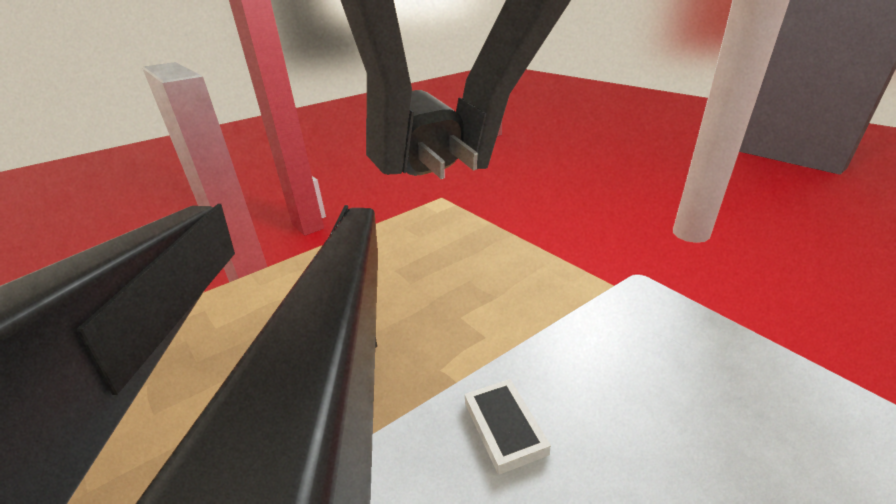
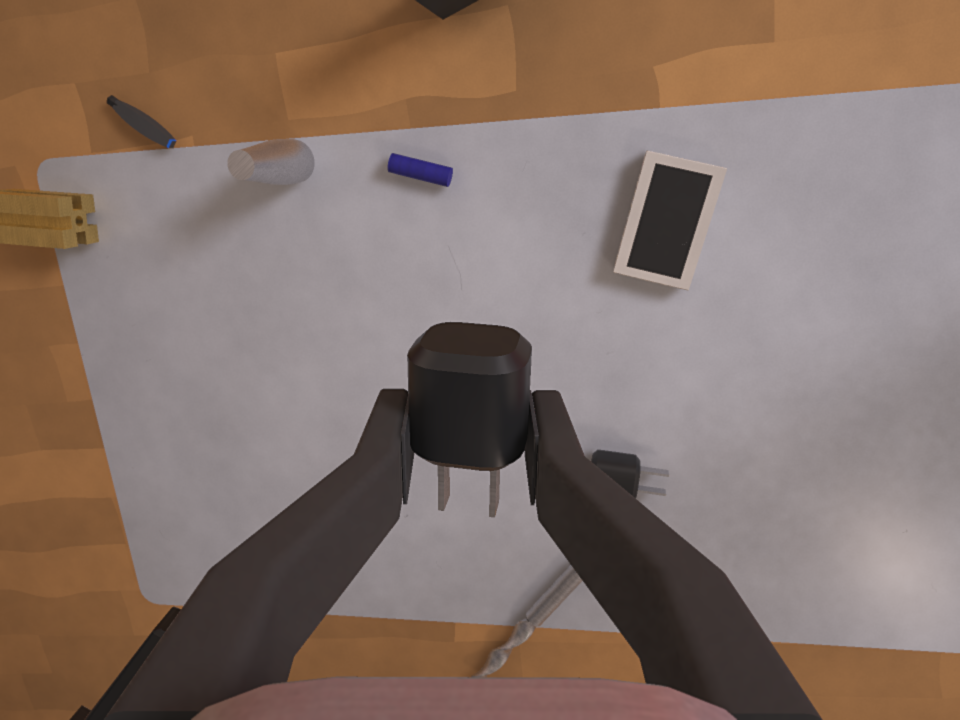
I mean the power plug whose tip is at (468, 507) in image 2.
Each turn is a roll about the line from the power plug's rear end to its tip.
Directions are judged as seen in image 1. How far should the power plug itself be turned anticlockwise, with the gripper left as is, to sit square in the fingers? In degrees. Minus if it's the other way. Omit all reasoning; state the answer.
-11

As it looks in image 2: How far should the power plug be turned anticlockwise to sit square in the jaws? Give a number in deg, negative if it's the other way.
11

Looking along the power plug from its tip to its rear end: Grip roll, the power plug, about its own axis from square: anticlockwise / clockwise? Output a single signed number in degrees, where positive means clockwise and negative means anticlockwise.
-11

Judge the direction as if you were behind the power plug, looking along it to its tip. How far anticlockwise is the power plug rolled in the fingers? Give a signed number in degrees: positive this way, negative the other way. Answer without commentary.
-11
